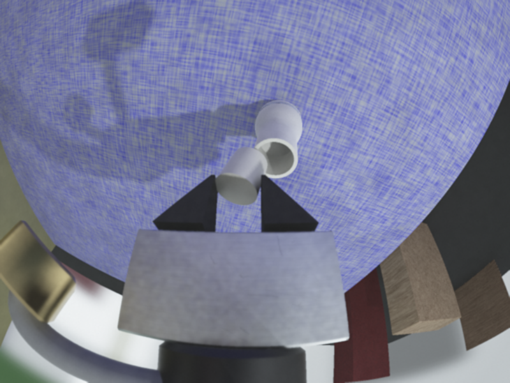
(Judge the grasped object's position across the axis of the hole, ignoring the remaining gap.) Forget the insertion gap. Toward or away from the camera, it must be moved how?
Toward the camera

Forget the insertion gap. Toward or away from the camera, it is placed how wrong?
Too far away from the camera

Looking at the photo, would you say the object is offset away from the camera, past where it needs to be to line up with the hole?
Yes

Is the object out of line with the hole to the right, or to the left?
left

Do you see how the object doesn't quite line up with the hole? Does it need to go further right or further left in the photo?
It needs to go further right.

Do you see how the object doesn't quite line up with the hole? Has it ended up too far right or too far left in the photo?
It's ended up too far left.

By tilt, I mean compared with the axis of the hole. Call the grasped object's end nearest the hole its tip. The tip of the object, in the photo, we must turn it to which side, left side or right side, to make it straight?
left

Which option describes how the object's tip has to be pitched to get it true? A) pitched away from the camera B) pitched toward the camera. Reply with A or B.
A

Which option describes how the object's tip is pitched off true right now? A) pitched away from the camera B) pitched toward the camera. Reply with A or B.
B
